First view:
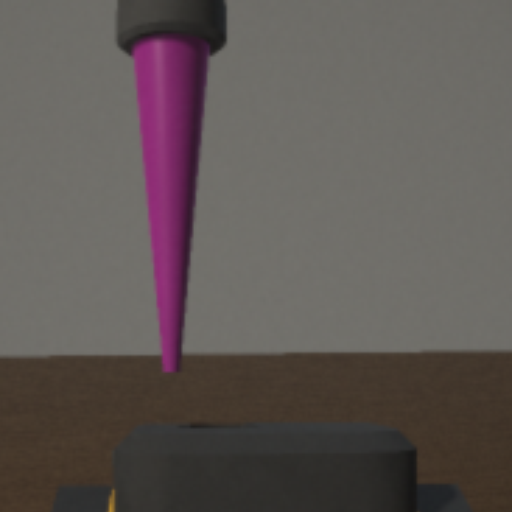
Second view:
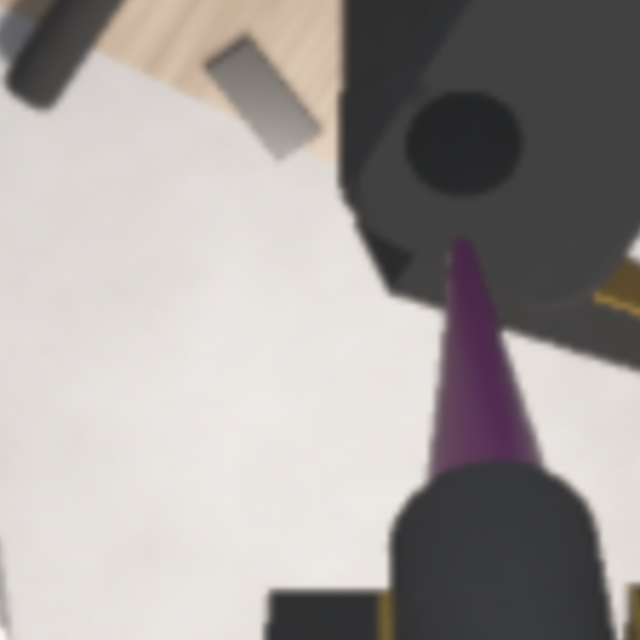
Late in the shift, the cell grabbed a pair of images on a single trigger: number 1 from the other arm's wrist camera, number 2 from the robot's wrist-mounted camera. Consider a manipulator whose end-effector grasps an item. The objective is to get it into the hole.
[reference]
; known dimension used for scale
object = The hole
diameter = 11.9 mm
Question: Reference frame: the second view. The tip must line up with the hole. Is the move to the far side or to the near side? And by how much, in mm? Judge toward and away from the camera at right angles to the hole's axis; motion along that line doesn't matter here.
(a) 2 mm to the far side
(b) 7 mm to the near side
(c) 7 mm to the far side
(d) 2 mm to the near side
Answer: b
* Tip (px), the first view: (171, 371)
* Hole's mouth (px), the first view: (218, 425)
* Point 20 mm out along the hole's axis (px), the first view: (217, 288)
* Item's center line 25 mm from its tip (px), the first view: (171, 197)
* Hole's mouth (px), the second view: (464, 144)
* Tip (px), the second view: (462, 247)
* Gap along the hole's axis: 8 mm
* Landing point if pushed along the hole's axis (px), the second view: (458, 211)
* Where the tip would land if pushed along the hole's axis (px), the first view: (172, 427)
